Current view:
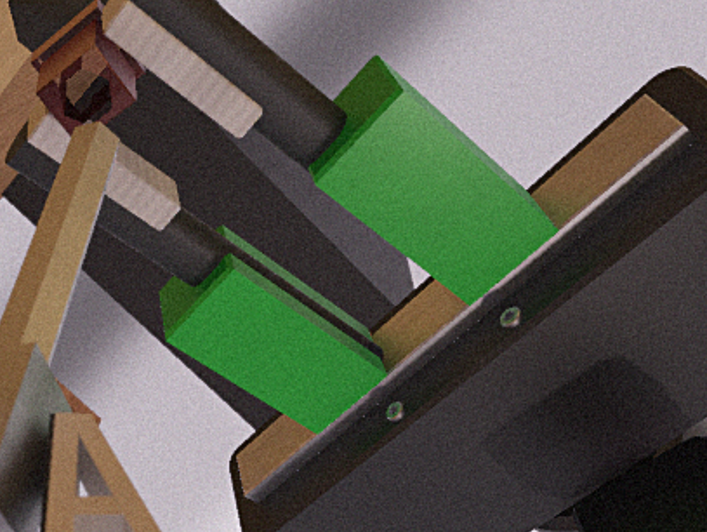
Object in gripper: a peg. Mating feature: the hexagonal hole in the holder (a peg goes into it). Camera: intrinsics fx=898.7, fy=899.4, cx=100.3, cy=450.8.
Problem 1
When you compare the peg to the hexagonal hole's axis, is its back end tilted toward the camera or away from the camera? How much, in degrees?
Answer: away, 11 degrees
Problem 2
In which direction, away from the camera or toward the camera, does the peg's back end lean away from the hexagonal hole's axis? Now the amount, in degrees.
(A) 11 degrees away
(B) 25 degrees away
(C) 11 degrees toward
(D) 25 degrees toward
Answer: A
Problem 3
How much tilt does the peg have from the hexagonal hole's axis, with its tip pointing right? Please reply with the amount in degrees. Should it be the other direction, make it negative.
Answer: +10
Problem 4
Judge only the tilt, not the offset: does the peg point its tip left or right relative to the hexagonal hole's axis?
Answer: right
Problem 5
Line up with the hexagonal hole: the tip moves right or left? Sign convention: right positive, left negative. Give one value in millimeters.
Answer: -2.2
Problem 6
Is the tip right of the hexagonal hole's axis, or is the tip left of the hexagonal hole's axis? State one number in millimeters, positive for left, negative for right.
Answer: -2.2
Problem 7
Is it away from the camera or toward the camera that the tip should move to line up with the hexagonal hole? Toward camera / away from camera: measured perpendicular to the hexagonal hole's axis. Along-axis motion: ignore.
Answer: toward
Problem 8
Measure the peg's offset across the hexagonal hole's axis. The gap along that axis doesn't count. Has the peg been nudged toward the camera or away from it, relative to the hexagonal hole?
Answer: Away from it
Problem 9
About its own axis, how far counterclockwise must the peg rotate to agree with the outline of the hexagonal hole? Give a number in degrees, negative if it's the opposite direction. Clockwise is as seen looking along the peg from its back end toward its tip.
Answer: +19
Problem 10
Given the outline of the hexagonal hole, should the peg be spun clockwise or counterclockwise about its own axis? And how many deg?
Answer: counterclockwise, 19 degrees
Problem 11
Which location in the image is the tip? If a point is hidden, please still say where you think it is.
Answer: (95, 143)
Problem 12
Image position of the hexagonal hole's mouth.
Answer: (86, 97)
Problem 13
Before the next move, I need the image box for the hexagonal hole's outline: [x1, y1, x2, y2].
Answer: [59, 69, 111, 124]
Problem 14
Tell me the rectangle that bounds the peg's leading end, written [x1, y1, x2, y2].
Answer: [74, 123, 116, 162]
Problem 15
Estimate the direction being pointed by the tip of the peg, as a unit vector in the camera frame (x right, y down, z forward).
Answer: [0.19, -0.76, 0.63]
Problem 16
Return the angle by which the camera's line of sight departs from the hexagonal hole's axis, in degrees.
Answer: 18 degrees
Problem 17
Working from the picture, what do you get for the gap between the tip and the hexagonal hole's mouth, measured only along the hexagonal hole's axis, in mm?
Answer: 14.6 mm
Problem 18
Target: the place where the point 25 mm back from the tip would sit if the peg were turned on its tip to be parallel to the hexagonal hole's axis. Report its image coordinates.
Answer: (93, 204)
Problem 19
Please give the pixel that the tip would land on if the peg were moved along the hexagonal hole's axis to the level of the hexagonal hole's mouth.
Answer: (96, 114)
